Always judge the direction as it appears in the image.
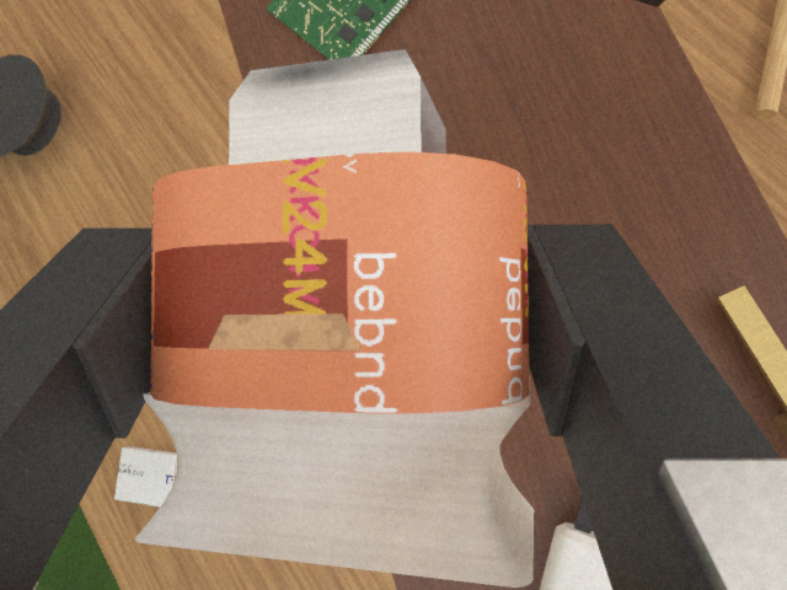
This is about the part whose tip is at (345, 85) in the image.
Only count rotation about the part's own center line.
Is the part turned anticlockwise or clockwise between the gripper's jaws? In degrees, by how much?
14° anticlockwise
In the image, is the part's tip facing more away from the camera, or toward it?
Away
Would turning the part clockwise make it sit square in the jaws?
Yes
